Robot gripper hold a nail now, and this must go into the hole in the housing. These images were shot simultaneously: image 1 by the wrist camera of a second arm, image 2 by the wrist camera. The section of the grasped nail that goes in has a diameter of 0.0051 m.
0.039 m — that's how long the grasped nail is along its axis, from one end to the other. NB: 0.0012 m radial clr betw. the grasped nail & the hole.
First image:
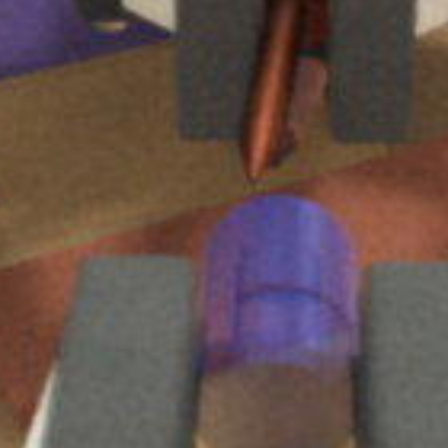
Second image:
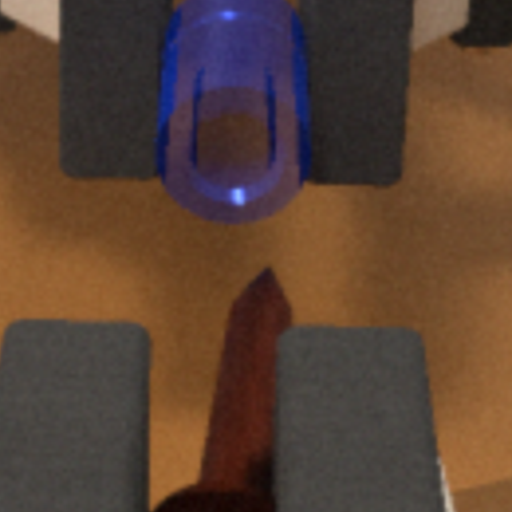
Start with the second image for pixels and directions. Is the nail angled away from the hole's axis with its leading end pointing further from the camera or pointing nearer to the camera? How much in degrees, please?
3° further

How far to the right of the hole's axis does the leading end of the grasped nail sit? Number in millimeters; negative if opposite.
2.9

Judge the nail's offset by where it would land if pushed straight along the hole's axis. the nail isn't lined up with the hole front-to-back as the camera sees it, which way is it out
back, away from the camera

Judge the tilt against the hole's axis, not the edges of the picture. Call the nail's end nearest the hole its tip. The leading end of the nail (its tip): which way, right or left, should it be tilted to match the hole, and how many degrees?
Left, 5°

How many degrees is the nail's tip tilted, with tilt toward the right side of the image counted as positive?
5°
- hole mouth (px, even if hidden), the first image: (279, 258)
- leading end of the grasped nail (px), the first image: (252, 181)
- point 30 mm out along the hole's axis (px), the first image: (282, 110)
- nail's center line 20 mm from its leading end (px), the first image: (271, 86)
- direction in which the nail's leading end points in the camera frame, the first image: [-0.08, 0.46, -0.88]
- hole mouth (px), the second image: (233, 156)
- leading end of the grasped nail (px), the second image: (268, 270)
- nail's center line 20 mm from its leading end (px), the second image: (248, 402)
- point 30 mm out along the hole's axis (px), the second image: (230, 345)
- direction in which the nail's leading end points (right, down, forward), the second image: [0.05, -0.38, 0.93]
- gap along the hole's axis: 16.7 mm
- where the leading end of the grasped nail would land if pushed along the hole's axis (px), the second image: (266, 171)
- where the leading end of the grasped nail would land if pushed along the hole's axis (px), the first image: (247, 271)

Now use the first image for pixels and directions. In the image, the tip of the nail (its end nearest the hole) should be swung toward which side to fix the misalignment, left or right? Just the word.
right

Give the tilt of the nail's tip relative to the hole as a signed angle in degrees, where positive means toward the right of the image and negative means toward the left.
-5°
